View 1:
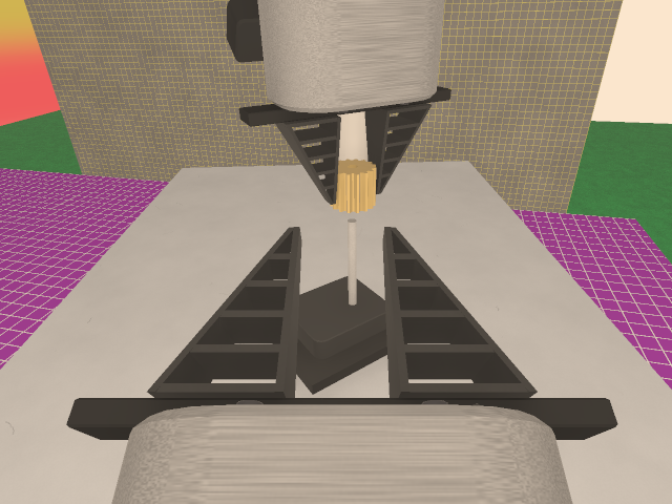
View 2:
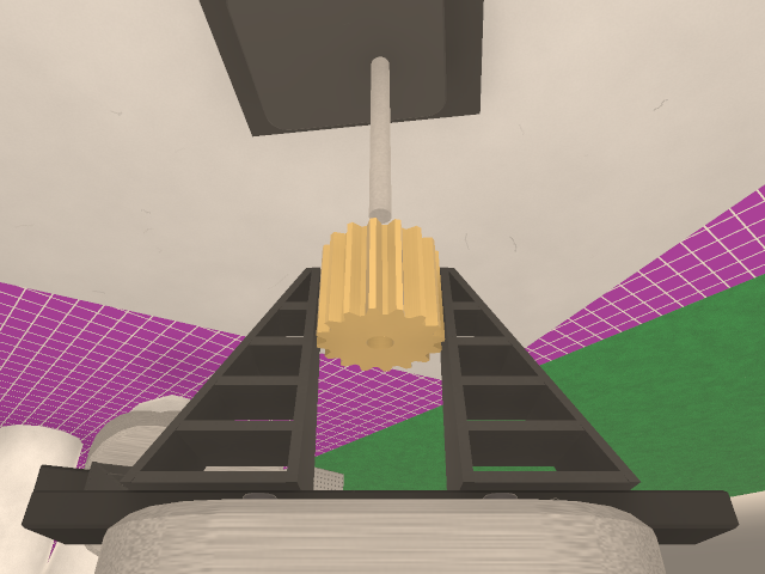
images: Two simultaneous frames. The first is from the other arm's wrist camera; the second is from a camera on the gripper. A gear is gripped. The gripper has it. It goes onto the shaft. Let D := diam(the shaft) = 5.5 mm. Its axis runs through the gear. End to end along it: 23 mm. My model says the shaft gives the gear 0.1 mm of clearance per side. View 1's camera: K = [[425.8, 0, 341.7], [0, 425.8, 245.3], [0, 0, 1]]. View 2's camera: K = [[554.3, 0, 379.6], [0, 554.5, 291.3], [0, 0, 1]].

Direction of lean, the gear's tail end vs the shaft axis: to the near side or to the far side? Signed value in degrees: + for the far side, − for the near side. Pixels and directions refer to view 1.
0
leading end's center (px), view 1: (352, 203)
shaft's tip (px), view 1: (352, 220)
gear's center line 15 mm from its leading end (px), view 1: (352, 179)
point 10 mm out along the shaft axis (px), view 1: (351, 205)
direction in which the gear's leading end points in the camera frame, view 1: [0.02, 0.87, 0.49]
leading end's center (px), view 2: (380, 256)
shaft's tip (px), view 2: (380, 216)
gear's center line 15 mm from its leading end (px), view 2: (380, 311)
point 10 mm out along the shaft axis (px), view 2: (380, 248)
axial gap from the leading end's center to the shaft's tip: 11.5 mm
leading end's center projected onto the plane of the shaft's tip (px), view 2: (380, 219)
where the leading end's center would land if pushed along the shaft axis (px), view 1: (352, 221)
